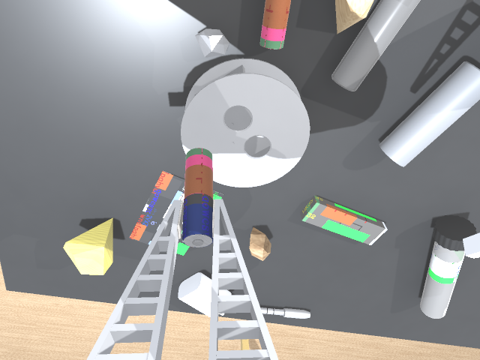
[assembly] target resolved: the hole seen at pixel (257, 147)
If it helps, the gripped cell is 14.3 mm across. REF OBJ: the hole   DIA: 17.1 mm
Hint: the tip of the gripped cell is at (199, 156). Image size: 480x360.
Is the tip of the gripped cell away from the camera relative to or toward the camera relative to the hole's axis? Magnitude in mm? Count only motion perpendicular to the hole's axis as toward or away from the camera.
toward, 19 mm
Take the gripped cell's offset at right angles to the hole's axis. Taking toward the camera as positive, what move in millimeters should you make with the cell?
-19 mm
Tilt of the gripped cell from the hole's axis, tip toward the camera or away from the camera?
toward
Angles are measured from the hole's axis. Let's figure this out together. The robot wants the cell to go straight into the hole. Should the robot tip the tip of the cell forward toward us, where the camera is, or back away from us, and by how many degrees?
Back away from us, 17 degrees.
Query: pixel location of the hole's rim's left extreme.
(244, 147)
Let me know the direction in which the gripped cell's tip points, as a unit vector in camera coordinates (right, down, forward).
[-0.06, -0.81, 0.58]
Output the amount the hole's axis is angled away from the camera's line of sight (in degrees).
32°
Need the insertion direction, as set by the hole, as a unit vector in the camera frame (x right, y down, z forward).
[-0.03, -0.60, 0.80]
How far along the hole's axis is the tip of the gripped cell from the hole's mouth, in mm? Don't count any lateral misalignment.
39 mm
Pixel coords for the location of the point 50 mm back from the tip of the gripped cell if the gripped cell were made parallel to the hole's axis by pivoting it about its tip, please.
(191, 221)
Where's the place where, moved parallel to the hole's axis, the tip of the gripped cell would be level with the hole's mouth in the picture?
(203, 122)
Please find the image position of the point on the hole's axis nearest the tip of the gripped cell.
(262, 182)
